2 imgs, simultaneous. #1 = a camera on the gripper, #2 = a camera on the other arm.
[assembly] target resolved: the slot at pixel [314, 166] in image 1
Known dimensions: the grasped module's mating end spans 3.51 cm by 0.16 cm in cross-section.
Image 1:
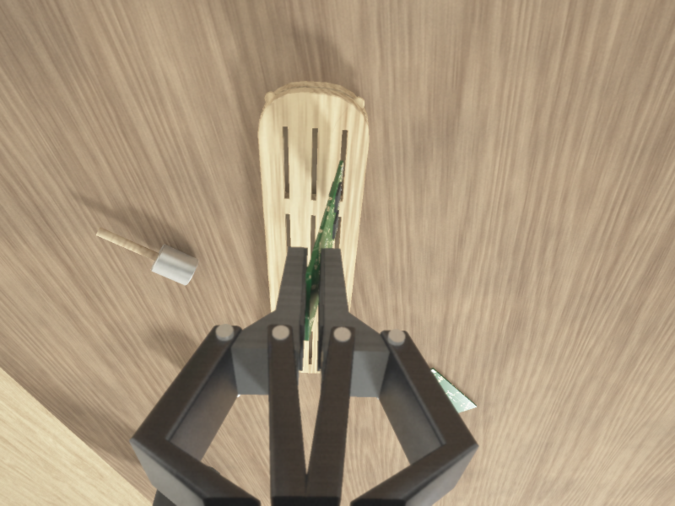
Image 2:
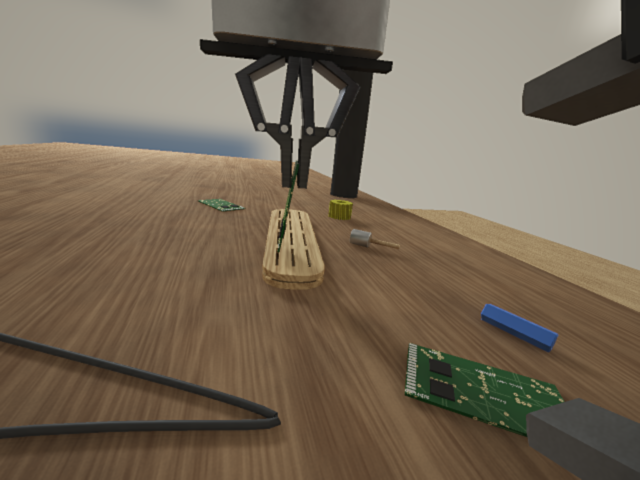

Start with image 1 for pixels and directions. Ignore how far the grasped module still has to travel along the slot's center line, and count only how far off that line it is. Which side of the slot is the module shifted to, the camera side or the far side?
The far side, 10 mm.

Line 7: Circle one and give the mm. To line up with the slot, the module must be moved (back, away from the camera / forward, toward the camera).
Forward, toward the camera, 10 mm

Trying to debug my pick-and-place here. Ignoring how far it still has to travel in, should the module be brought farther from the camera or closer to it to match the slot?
Closer

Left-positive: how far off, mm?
-11 mm

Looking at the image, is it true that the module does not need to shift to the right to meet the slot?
Yes

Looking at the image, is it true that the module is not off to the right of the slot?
No

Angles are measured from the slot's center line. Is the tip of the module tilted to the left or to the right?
The tip is tilted to the right.

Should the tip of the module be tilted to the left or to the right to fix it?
The tip should be tilted to the left.

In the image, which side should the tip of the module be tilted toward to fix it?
Left
